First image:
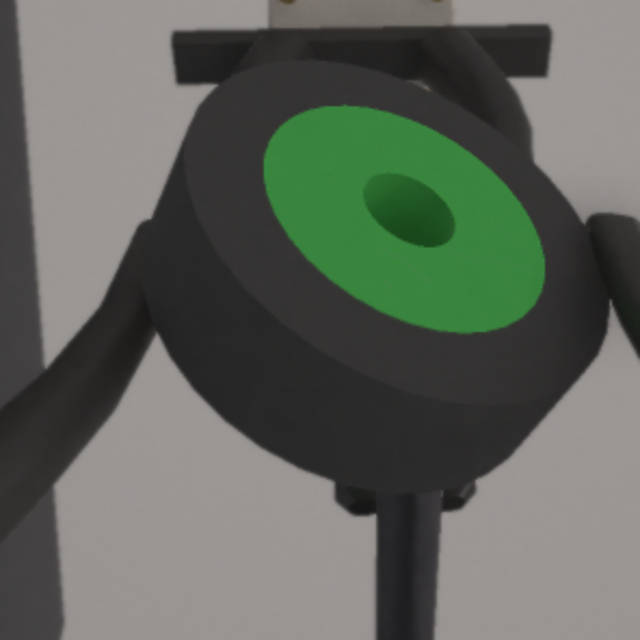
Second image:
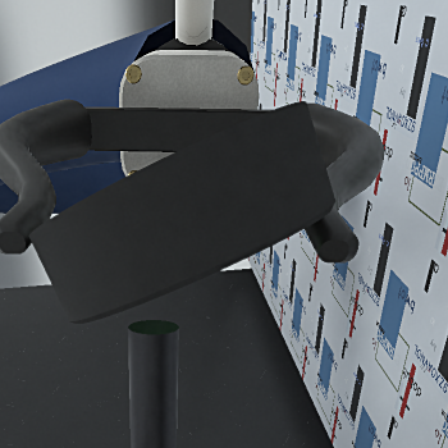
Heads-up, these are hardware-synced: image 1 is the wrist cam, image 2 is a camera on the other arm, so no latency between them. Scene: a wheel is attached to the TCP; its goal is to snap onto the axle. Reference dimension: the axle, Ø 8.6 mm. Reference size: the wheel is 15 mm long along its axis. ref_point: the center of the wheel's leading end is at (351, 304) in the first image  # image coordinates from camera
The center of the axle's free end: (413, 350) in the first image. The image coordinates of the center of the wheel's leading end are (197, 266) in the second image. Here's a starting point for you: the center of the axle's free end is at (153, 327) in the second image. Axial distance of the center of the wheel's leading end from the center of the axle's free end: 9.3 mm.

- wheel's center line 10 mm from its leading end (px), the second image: (173, 205)
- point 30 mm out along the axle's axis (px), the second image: (153, 119)
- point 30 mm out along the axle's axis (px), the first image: (420, 121)

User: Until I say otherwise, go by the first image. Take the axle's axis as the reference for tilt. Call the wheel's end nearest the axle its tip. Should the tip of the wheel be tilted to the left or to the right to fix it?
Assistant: The tip should be tilted to the right.

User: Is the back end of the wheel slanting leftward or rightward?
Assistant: It slants rightward.
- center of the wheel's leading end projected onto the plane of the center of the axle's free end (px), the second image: (195, 322)

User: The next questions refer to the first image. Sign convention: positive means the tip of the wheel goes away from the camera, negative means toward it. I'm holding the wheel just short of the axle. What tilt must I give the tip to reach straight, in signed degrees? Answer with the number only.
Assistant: -6

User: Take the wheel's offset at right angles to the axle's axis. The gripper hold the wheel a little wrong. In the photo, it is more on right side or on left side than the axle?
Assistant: Left side

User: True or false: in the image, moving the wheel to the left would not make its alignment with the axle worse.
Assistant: False

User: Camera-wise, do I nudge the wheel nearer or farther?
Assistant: farther
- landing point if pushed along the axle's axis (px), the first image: (352, 368)
